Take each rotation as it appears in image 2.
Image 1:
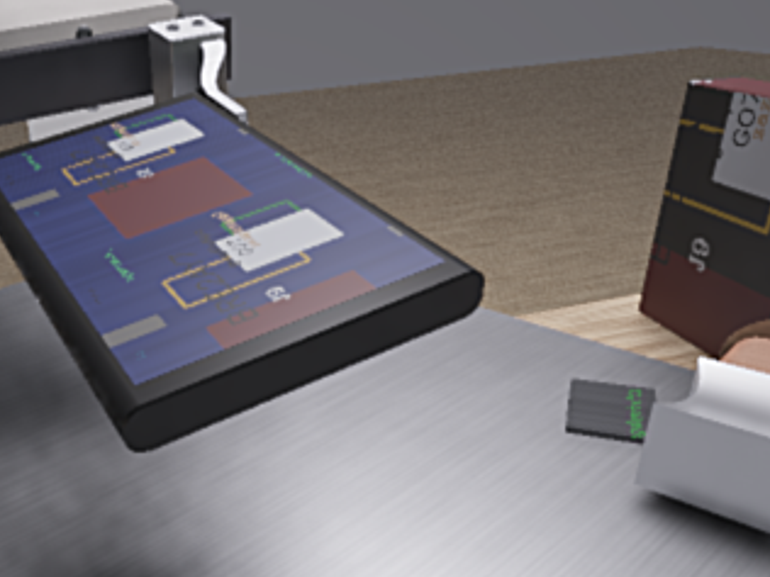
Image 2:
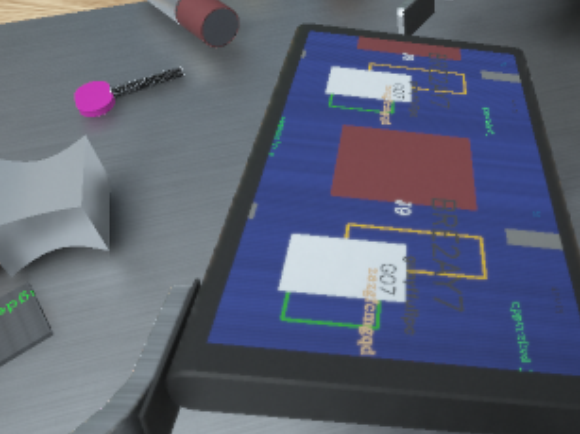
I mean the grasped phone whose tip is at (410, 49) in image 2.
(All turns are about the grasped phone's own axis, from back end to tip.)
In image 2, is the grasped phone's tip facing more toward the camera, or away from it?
Away

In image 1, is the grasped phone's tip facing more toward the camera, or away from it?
Toward

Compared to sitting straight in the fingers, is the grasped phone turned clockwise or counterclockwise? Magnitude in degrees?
Clockwise, 5°
